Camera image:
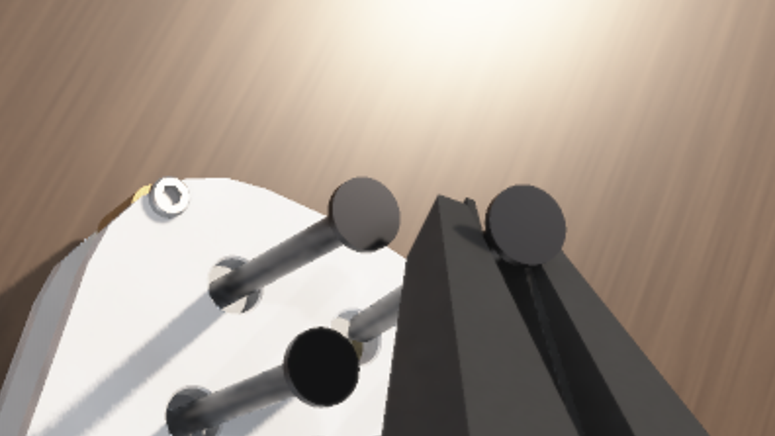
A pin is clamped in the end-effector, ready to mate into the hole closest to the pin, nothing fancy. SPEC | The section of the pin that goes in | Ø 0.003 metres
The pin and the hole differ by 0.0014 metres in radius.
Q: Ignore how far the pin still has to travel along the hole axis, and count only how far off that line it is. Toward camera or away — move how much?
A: 0.7 mm away from the camera.

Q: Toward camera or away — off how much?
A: 0.7 mm toward the camera.

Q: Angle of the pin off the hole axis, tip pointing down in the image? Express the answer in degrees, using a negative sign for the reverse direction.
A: 3.5

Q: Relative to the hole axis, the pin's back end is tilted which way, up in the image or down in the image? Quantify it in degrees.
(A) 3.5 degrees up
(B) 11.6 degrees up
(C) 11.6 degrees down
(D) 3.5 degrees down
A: A

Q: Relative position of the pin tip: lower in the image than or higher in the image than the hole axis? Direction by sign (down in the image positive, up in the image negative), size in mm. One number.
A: -0.3

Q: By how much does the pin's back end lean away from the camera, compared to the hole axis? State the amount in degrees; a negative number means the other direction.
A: -7.1

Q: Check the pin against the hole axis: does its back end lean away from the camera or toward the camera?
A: Toward
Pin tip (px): [349, 336]
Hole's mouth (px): [355, 337]
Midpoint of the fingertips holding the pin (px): [474, 236]
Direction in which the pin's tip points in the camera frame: [-0.27, 0.34, 0.90]

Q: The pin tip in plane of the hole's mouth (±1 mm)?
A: Yes
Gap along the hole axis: 0.2 mm
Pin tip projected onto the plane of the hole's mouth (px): [348, 336]
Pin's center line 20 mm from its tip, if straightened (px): [443, 297]
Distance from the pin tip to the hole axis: 0.8 mm
